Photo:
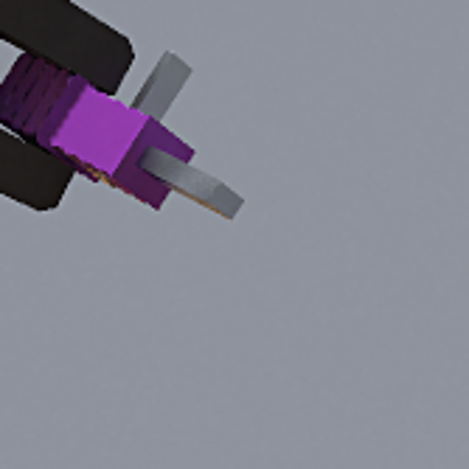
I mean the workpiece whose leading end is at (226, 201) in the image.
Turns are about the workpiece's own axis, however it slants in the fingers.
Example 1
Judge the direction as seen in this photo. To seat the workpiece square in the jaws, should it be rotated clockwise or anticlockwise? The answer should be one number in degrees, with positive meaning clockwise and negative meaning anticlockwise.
-6

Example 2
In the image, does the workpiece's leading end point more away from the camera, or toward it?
toward
